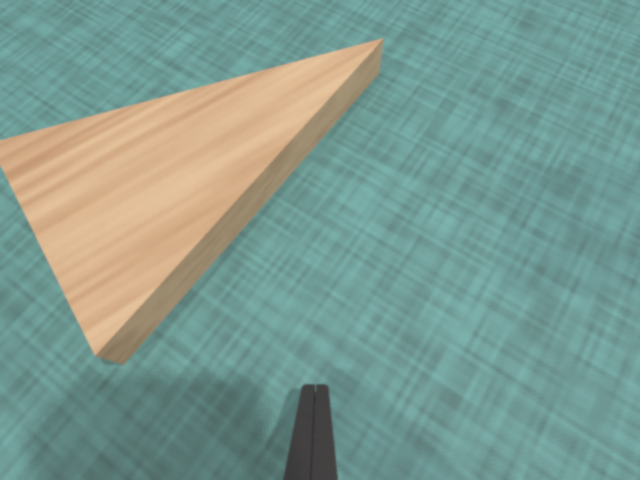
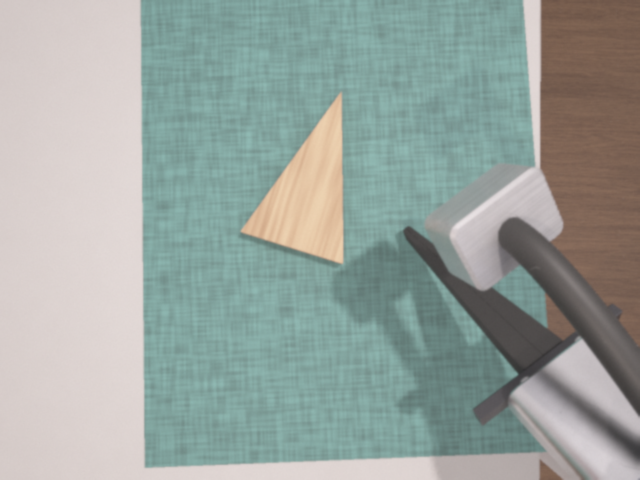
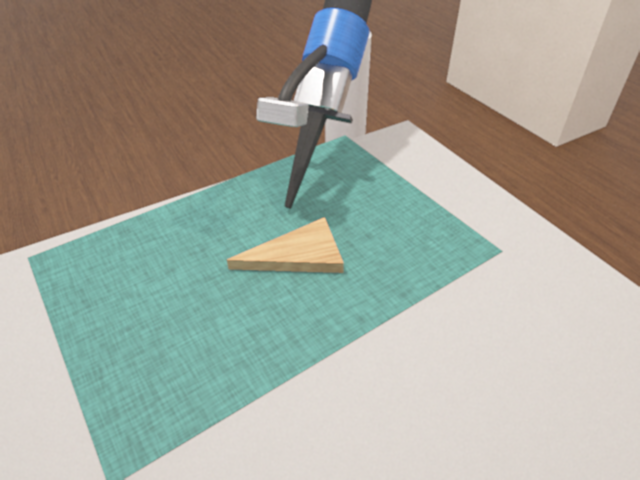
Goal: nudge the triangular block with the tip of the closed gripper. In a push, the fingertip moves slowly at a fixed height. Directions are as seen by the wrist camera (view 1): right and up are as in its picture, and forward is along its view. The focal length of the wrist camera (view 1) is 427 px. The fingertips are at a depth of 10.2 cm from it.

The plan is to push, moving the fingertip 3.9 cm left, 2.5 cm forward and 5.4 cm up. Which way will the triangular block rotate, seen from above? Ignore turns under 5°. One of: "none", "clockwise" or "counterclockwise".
none

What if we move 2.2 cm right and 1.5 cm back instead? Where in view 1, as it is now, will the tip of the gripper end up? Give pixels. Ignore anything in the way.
(420, 425)
